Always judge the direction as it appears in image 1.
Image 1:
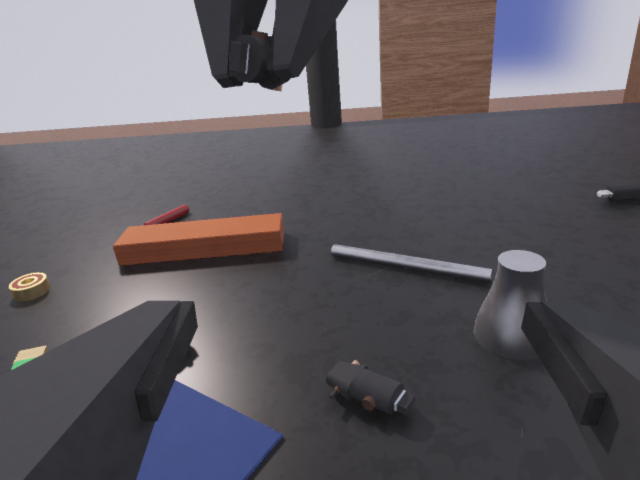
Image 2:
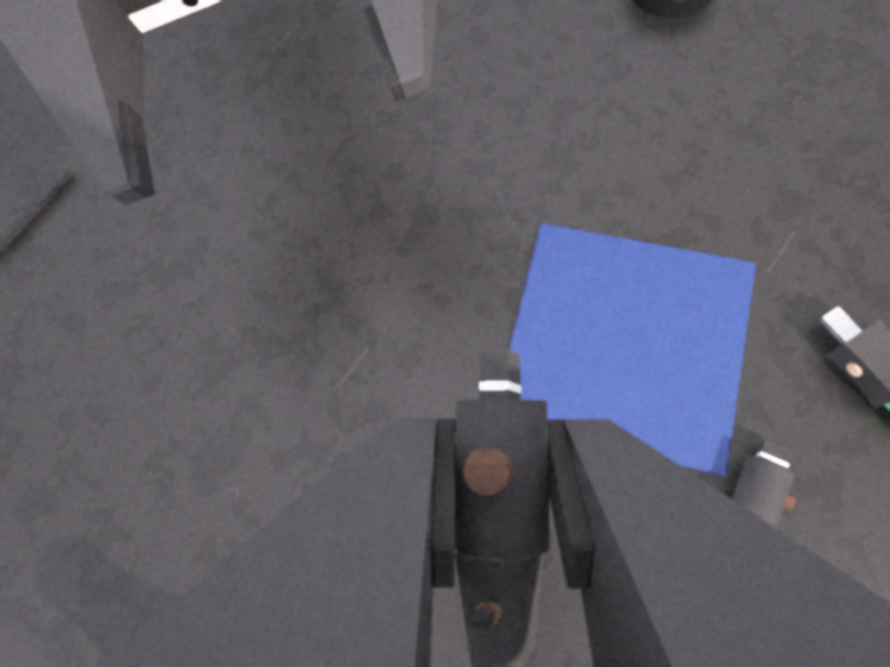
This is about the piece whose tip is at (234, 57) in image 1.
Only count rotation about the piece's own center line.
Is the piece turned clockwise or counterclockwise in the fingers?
clockwise
